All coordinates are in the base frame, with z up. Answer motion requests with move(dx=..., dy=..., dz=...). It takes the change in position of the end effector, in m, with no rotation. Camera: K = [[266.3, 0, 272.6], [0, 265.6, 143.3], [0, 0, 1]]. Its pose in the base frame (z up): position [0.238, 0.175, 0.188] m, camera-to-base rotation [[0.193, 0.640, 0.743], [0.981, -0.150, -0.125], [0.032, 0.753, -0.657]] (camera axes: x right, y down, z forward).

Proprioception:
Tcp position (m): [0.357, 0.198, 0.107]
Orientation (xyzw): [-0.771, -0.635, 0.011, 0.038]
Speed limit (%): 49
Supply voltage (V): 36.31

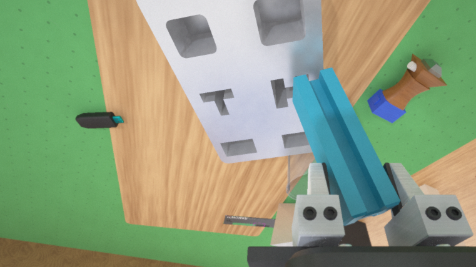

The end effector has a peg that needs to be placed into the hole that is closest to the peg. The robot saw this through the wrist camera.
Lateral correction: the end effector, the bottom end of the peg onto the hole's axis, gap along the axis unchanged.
move(dx=0.010, dy=-0.013, dz=0.000)
